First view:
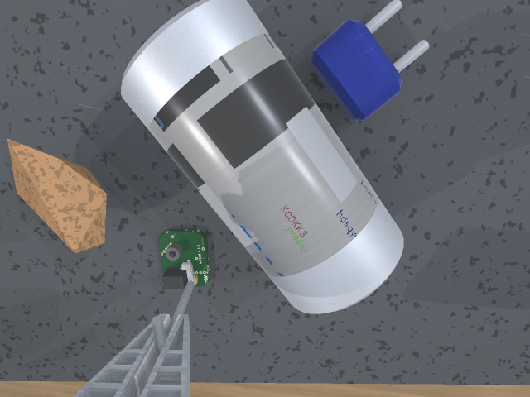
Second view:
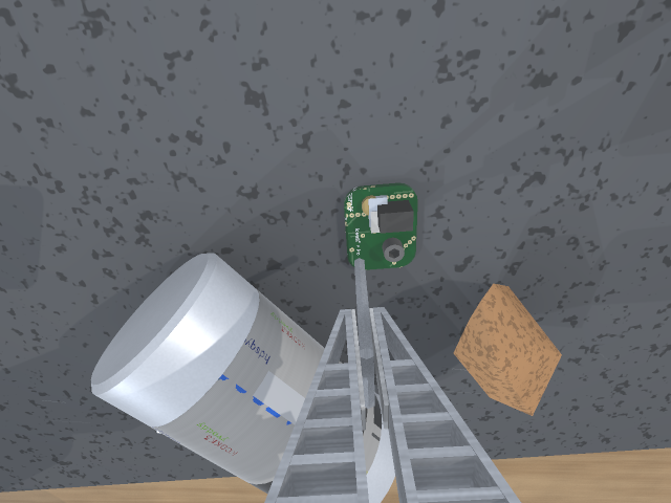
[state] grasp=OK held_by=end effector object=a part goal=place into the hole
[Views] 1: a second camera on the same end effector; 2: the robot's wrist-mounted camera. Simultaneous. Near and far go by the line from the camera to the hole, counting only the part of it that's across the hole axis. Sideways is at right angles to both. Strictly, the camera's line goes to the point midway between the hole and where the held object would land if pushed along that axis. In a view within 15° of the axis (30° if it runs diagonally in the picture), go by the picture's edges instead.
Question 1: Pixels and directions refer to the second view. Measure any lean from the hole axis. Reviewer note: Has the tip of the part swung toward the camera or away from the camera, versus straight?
The tip has swung 2° away from the camera.
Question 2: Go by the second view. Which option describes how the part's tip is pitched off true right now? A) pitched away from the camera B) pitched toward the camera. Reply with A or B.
A
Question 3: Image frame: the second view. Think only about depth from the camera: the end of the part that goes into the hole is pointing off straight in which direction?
Away from the camera
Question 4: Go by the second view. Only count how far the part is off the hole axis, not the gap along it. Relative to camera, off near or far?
Near
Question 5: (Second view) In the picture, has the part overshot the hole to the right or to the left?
It has overshot to the left.
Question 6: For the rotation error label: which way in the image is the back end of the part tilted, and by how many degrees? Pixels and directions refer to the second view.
Left, 2°
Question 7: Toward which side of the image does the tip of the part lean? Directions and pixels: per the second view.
Right
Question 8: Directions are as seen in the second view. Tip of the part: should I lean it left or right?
Left.
